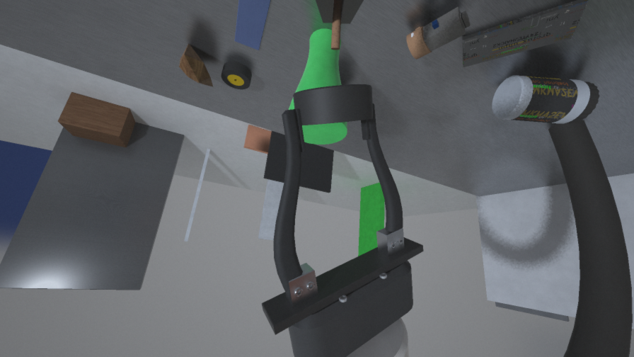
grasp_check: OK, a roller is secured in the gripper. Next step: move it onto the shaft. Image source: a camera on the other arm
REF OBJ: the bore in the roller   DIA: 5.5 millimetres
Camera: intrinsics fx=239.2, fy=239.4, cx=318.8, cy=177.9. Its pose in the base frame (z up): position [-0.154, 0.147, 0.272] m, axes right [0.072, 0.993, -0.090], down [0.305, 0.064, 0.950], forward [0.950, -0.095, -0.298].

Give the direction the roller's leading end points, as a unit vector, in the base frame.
[-0.54, -0.13, -0.83]
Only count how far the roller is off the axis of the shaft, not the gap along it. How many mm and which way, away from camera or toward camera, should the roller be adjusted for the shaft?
3.9 mm away from the camera.
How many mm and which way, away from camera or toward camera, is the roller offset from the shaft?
3.9 mm toward the camera.
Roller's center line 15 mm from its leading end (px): (333, 117)
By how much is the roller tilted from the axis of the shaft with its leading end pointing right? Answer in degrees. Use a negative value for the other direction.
-7
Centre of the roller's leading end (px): (331, 90)
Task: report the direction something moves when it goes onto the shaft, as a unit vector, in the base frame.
[-0.54, 0.00, -0.84]
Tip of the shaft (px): (335, 48)
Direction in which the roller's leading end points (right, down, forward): [-0.09, -0.96, -0.25]
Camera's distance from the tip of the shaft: 15.4 cm
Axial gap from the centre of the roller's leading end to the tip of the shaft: 22.6 mm
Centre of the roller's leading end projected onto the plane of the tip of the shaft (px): (334, 46)
